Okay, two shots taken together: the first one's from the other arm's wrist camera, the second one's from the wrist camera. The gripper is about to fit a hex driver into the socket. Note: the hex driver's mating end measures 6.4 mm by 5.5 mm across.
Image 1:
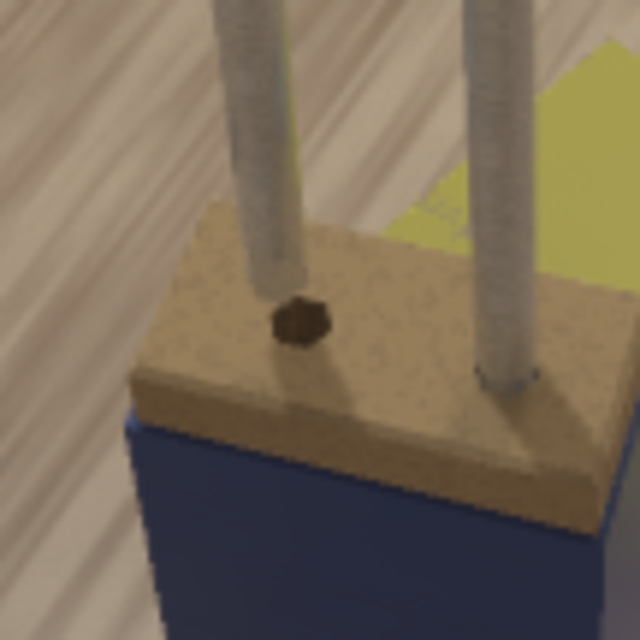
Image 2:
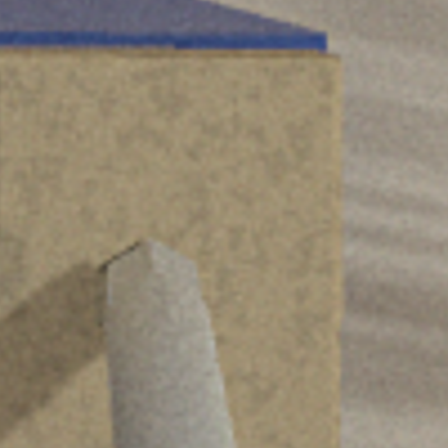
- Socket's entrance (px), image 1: (301, 322)
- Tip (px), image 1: (277, 279)
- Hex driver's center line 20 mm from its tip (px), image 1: (267, 182)
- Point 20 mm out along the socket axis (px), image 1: (287, 194)
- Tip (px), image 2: (151, 287)
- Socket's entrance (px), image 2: (141, 295)
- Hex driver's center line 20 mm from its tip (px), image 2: (162, 369)
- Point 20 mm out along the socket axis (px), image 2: (214, 343)
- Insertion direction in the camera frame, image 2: [-0.17, 0.09, 0.98]
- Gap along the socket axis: 8 mm
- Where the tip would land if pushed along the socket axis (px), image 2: (125, 270)
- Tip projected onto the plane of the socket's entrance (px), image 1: (283, 326)
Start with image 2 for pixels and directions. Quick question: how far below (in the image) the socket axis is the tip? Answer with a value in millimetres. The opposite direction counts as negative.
-2
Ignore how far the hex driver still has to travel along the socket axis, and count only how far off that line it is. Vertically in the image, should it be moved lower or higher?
Lower
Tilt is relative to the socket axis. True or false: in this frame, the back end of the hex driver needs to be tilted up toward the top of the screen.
True
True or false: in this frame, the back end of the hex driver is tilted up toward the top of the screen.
False
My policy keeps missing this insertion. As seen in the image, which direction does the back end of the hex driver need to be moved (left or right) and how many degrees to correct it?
Right, 11 degrees
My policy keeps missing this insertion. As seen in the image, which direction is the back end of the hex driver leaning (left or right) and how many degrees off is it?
Left, 11 degrees
